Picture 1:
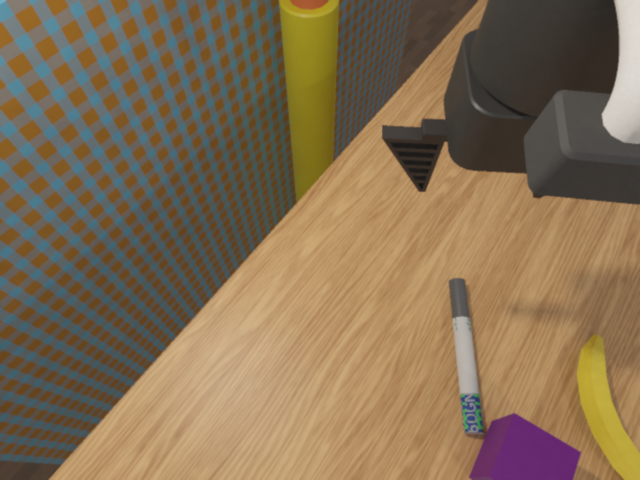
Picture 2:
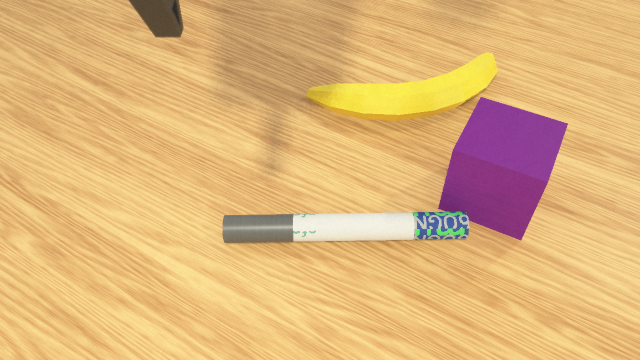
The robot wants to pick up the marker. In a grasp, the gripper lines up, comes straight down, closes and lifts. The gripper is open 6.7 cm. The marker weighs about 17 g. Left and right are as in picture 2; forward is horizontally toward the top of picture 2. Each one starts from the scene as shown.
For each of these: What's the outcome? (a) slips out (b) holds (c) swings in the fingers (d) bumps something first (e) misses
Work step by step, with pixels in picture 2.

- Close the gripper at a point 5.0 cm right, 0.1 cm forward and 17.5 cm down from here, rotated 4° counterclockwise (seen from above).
Open fingertips: [339, 229] and [351, 338]
Their height above the table: 0.9 cm
Way in: a finger hits the marker at [333, 219].
Answer: d

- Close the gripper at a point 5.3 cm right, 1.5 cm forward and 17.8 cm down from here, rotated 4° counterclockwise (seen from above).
Open fingertips: [342, 214] and [354, 315]
Their height above the table: 0.6 cm
Way in: clear.
The fingers overlap it by 1.0 cm from their tips.
Width at the pads: 1.5 cm
Once gripped, the pads press on it head-on.
Weight: about 17 g
Center of mass: [344, 227], 0.0 cm horizontally from the middle of where it's gripped
The pads can hold that.
Answer: b
